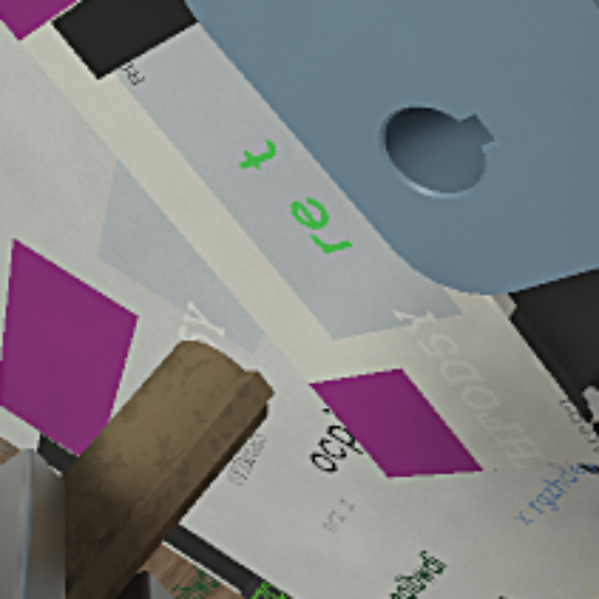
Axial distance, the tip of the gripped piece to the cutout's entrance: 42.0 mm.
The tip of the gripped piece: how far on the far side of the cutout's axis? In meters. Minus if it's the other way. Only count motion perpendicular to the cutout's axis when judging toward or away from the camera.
-0.0021
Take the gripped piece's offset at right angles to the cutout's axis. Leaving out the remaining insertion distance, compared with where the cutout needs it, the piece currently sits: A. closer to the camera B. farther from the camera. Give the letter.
A
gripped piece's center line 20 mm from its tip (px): [100, 522]
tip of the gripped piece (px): [221, 381]
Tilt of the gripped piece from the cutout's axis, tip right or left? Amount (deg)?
right, 4.4°
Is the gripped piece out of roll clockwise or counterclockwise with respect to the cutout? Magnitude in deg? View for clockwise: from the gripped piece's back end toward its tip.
clockwise, 5.4°
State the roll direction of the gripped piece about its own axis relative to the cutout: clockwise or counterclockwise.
clockwise
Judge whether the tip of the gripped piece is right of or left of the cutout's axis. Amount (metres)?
left, 0.0042 m
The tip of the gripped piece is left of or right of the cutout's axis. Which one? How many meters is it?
left, 0.0042 m
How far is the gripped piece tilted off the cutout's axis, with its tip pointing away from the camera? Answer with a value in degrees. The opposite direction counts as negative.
-5.6
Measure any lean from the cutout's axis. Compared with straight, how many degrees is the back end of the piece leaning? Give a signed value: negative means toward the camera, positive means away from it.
+5.6°
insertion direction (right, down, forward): [0.57, -0.74, 0.36]
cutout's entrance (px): [431, 153]
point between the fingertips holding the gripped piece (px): [52, 562]
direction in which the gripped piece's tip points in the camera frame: [0.64, -0.72, 0.26]
